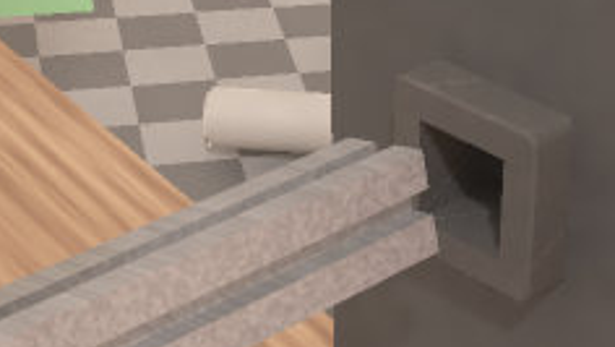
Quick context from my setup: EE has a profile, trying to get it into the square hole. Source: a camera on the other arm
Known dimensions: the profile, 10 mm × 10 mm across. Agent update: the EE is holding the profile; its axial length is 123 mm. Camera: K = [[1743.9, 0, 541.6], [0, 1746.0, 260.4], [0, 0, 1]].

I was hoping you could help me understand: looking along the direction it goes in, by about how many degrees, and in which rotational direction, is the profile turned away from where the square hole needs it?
14° counterclockwise
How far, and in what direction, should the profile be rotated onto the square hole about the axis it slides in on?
14 degrees clockwise
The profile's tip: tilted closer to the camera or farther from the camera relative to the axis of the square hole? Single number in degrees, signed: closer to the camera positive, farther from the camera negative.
0
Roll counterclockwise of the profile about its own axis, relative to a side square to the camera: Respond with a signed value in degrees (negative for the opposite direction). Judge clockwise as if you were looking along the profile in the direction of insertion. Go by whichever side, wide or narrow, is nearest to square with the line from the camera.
-24
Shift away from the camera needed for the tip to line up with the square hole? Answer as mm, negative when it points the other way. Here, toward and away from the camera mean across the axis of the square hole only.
1.4
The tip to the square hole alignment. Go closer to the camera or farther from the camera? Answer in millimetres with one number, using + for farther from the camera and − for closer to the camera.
1.4
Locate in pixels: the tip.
(393, 193)
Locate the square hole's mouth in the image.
(459, 190)
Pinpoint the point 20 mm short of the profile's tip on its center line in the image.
(226, 272)
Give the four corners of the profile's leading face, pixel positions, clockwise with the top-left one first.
(348, 137), (422, 149), (439, 251), (367, 235)
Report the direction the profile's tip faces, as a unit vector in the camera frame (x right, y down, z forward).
[0.66, -0.36, 0.66]
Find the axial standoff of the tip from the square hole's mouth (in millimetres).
8.5
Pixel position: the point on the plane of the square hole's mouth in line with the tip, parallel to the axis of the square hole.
(456, 164)
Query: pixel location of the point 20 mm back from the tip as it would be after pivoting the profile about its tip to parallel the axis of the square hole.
(226, 272)
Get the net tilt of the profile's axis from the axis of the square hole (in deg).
0
